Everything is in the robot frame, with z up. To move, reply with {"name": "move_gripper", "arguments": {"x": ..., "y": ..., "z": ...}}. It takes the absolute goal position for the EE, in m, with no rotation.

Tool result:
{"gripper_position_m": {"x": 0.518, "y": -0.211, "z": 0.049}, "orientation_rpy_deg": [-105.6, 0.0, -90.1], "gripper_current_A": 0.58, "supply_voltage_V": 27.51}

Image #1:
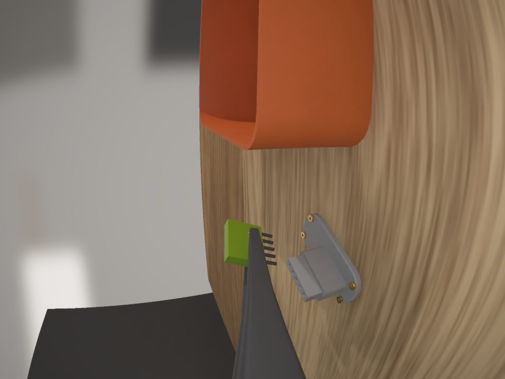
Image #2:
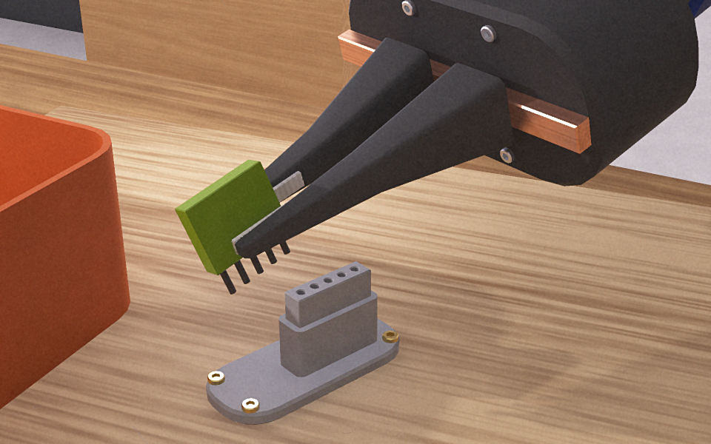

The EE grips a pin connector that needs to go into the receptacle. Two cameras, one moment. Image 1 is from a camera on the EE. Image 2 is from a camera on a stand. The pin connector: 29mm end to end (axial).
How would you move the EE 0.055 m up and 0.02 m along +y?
{"name": "move_gripper", "arguments": {"x": 0.518, "y": -0.191, "z": 0.104}}

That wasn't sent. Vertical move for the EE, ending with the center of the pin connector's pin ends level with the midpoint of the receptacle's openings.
{"name": "move_gripper", "arguments": {"x": 0.518, "y": -0.211, "z": 0.041}}
